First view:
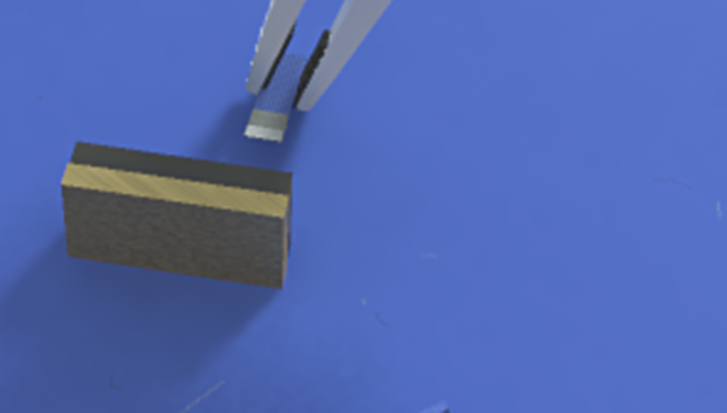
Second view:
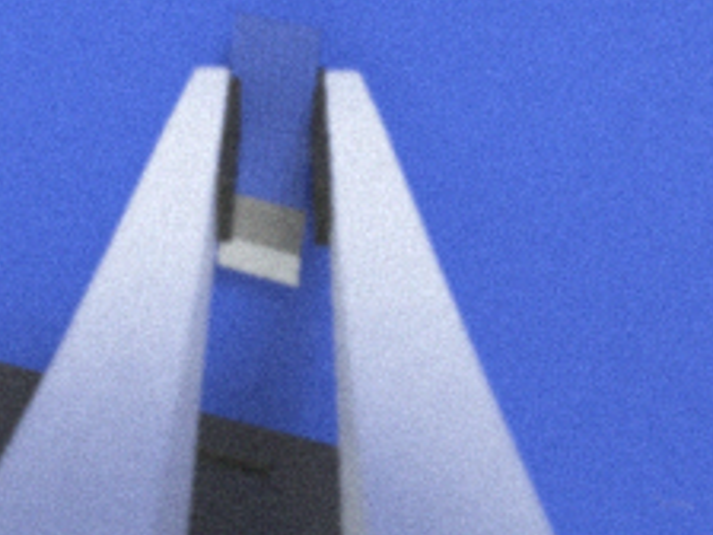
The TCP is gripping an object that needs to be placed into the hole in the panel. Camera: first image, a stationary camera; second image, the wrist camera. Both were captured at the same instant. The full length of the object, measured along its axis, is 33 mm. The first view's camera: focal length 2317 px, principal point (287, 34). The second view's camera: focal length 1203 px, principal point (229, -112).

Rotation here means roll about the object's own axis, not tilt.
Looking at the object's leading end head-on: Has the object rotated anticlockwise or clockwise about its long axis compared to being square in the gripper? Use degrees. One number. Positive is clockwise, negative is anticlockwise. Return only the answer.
-19
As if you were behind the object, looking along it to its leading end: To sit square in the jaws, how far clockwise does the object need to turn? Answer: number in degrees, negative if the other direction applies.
-19
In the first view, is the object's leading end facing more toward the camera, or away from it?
Toward
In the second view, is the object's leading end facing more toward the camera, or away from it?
Away
